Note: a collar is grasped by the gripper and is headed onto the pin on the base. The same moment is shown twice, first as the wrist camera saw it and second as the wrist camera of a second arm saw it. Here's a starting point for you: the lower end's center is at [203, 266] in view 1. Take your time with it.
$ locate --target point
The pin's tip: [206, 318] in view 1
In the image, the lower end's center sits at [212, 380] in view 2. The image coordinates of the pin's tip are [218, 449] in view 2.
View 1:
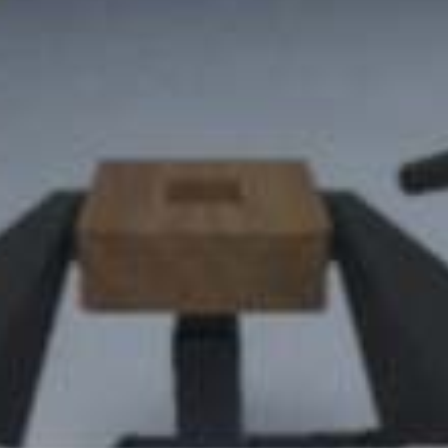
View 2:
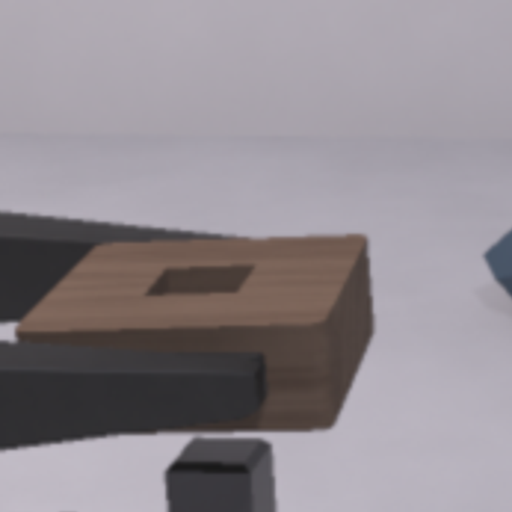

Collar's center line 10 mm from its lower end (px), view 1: [203, 211]
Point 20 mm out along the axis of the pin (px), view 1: [200, 208]
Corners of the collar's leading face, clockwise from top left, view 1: [101, 227], [305, 227], [328, 314], [78, 313]
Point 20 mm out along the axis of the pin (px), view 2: [206, 303]
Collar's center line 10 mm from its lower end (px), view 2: [204, 306]
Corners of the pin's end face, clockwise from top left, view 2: [193, 437], [261, 438], [244, 462], [173, 461]
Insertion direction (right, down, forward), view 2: [0.05, 0.94, 0.35]
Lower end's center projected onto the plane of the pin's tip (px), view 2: [218, 449]
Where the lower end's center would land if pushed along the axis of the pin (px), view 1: [206, 318]

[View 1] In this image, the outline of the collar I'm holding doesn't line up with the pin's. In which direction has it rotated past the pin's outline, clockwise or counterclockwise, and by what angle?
Counterclockwise, 3°.

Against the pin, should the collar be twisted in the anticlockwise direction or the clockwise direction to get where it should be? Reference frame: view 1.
clockwise

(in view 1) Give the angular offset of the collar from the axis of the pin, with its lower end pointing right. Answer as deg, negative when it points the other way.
-3

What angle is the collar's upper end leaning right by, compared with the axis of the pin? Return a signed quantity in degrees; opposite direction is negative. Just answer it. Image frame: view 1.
3
